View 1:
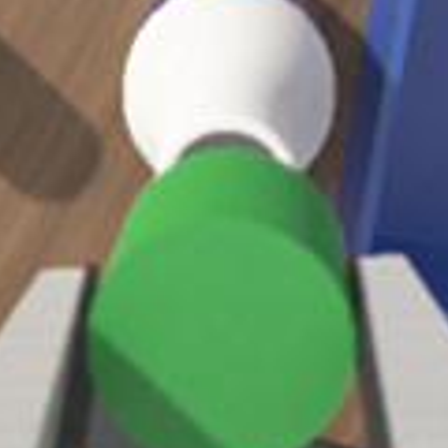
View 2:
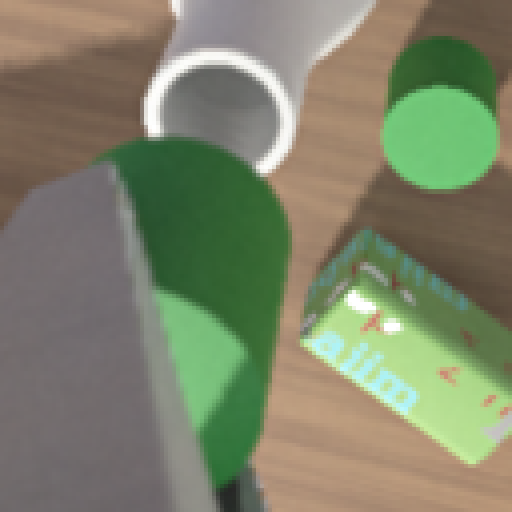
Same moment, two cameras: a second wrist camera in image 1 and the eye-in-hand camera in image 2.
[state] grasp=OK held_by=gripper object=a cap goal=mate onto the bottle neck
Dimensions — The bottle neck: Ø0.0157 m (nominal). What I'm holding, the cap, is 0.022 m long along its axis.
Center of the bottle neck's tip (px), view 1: [226, 187]
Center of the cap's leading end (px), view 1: [231, 255]
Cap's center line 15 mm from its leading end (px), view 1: [224, 314]
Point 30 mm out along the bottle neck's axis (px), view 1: [224, 278]
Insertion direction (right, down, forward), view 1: [0.01, -0.18, 0.98]
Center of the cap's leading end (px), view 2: [177, 234]
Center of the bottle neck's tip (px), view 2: [219, 118]
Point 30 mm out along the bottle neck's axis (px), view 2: [166, 281]
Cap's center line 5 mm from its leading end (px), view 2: [168, 267]
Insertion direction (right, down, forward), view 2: [0.17, -0.40, 0.90]
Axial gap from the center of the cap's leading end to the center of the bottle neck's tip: 23.6 mm
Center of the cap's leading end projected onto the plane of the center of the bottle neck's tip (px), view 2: [217, 113]
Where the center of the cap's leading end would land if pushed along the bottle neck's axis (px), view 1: [232, 187]

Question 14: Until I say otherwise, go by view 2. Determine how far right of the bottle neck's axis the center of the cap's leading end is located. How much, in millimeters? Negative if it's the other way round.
-0.4

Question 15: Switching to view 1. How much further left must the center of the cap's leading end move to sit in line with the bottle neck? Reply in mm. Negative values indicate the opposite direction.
0.6

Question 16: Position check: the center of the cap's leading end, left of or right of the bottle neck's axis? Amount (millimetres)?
0.6 mm right
